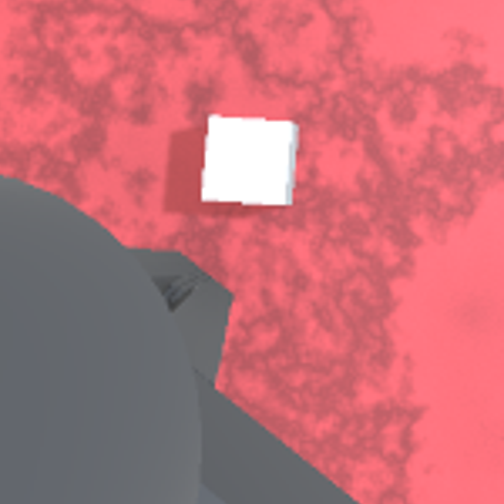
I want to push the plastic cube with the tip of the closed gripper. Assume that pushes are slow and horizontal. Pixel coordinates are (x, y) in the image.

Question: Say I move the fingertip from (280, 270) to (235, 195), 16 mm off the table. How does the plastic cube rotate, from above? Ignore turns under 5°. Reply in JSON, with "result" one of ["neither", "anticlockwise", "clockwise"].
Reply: {"result": "clockwise"}

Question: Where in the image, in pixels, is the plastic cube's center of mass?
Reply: (251, 161)
